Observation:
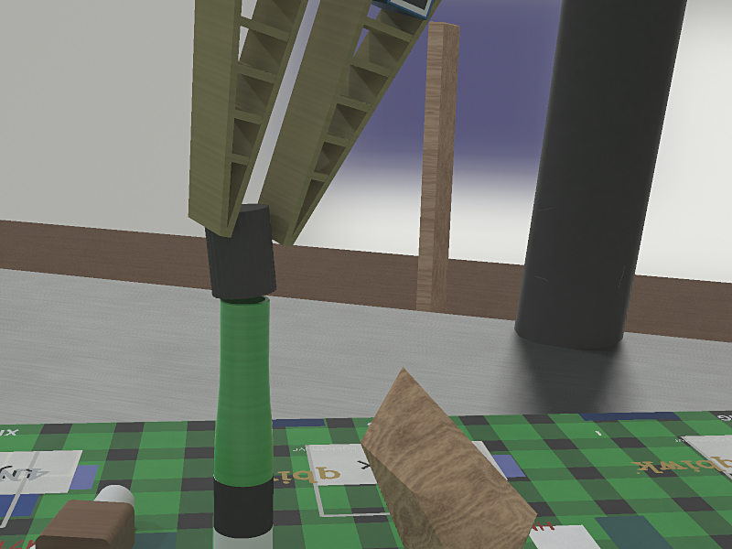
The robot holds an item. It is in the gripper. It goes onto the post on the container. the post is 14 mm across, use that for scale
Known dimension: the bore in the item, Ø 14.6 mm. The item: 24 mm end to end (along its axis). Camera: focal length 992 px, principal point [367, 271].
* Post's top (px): [244, 298]
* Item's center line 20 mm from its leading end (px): [237, 221]
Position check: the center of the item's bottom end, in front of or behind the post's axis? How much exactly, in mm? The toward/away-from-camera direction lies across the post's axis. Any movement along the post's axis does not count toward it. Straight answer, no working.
0.0 mm
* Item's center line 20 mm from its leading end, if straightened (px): [245, 221]
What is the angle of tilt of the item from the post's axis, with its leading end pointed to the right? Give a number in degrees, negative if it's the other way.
6
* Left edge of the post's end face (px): [219, 298]
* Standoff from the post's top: 2.0 mm
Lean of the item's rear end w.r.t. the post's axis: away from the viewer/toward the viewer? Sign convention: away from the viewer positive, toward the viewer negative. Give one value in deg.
1
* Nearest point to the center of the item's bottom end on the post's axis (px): [245, 291]
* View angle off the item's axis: 78°
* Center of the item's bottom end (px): [244, 291]
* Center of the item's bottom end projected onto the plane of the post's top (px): [244, 298]
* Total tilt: 6°
